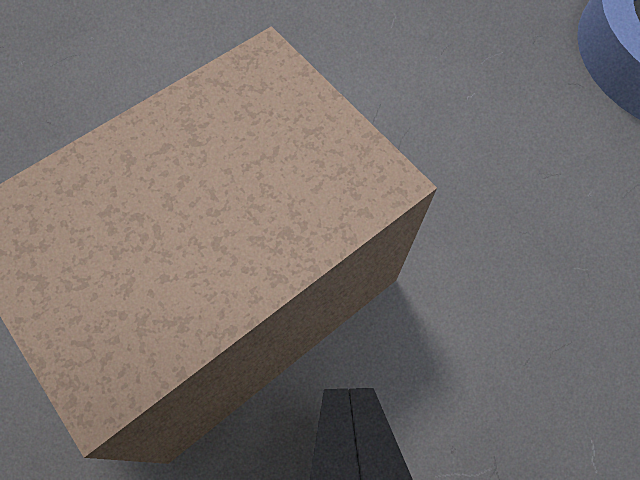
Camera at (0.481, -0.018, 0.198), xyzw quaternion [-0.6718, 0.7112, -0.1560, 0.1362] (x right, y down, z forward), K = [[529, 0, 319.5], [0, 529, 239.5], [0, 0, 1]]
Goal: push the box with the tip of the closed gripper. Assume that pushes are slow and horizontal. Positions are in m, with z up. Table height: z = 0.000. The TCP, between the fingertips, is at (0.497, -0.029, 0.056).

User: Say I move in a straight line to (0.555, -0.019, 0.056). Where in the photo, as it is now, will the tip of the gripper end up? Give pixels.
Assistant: (299, 207)

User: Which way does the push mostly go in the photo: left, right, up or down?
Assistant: up

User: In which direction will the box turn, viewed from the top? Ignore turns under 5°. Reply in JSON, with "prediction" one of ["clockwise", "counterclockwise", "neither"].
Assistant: {"prediction": "counterclockwise"}

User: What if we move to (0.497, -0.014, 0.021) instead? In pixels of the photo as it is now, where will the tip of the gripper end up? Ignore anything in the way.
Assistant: (293, 419)

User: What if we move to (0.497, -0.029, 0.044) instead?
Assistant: (345, 408)

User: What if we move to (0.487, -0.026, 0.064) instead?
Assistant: (343, 443)

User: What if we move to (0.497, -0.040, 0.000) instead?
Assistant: (369, 420)
